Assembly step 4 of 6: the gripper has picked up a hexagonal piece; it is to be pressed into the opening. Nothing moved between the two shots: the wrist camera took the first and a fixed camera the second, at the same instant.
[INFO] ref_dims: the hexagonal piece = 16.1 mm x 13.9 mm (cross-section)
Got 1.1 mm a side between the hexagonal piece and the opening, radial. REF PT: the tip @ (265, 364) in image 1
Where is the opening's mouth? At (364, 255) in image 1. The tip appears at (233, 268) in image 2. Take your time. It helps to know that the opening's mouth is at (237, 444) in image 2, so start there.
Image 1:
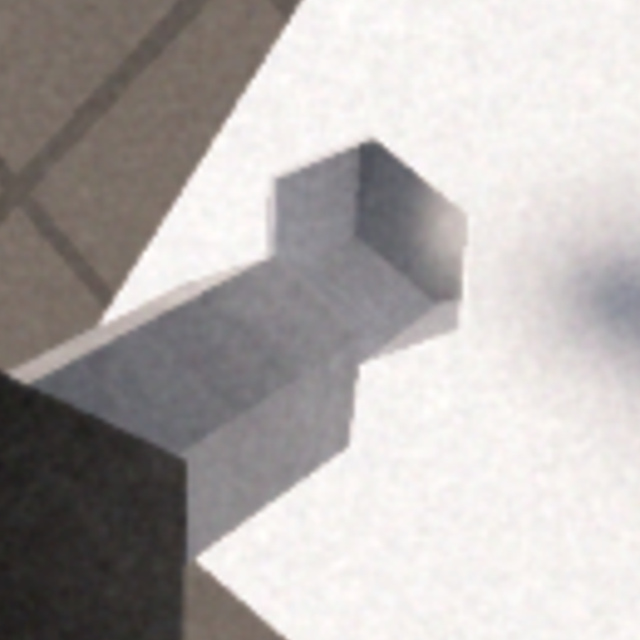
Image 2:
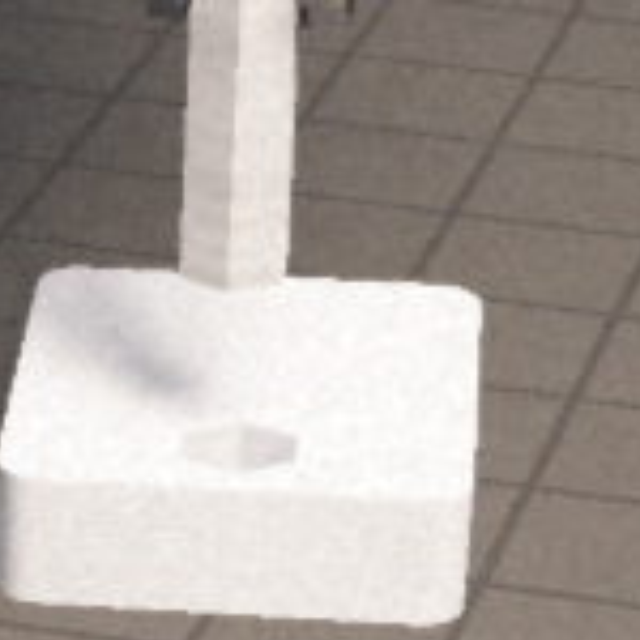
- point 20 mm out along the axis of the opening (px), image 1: (247, 335)

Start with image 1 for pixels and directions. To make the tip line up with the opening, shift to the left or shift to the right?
left
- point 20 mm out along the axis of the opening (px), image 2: (244, 309)

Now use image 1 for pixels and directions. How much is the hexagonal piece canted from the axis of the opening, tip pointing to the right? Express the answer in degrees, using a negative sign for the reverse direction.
2
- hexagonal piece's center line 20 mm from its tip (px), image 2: (240, 131)
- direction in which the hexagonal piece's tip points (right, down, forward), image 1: [0.45, -0.32, 0.83]
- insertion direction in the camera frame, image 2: [-0.01, 0.83, 0.56]
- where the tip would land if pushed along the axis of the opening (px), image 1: (407, 262)
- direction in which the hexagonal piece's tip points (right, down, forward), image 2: [-0.01, 0.80, 0.60]
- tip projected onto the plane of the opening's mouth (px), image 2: (225, 434)

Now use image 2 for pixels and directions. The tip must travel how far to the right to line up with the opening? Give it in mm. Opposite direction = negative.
1.8

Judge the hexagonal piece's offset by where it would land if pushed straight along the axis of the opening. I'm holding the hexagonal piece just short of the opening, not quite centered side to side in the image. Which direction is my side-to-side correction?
Rightward.
